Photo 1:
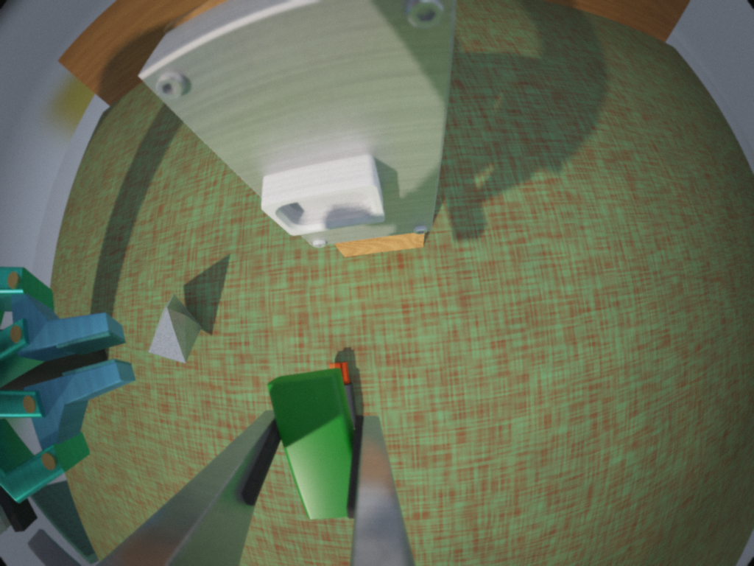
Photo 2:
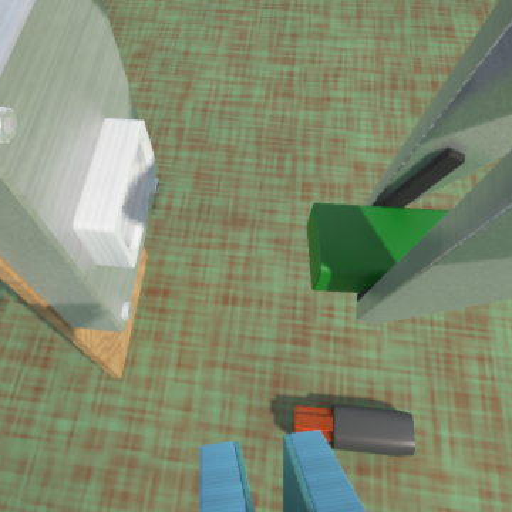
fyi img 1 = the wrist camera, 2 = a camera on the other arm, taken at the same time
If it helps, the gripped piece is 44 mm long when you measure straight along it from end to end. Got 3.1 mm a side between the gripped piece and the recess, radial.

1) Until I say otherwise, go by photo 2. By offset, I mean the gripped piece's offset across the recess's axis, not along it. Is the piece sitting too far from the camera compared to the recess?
No
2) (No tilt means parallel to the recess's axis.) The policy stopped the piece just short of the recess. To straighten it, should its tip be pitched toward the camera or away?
Its tip should be pitched away from the camera.
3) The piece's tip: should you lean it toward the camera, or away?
away
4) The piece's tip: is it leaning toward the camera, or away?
toward
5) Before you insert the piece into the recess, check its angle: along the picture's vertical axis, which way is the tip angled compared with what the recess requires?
Down
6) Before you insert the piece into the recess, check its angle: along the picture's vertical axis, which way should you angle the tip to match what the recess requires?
Up
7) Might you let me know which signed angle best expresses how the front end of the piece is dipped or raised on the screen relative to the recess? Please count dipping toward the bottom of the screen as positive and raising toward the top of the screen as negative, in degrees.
+2°
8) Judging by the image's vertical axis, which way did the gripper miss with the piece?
Down
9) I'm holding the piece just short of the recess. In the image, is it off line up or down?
down
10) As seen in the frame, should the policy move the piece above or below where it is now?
Above
